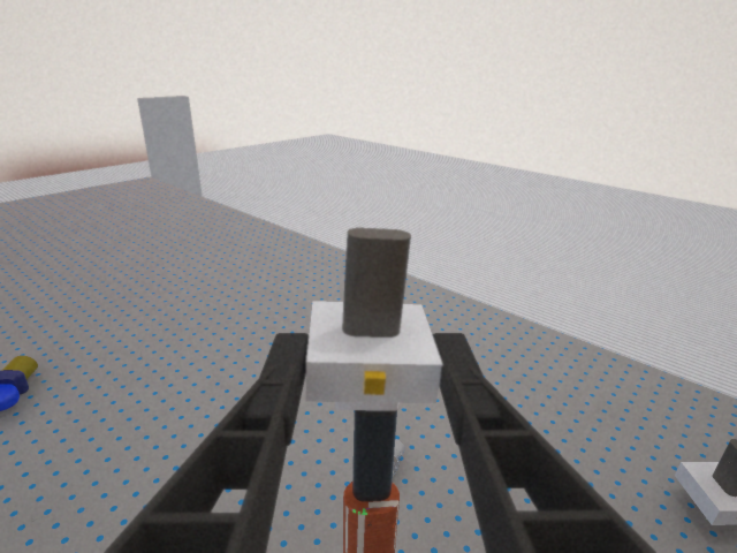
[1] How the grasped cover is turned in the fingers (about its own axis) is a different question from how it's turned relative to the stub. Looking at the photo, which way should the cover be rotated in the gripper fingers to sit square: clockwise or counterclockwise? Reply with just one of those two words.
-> clockwise

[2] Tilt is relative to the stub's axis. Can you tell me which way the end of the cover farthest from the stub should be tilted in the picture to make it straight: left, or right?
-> Left

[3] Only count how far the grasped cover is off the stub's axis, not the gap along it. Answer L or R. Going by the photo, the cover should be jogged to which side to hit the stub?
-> R

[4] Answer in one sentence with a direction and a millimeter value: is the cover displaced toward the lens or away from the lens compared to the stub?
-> It is displaced 7 mm toward the lens.

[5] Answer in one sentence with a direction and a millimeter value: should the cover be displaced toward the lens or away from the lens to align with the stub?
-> It should be displaced 7 mm away from the lens.

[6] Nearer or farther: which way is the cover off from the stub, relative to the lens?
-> Nearer

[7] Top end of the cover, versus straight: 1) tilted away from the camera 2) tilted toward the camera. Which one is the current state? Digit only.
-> 1

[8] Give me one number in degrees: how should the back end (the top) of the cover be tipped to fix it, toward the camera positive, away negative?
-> +2°

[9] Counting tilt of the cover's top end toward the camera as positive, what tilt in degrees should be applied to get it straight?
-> 2°
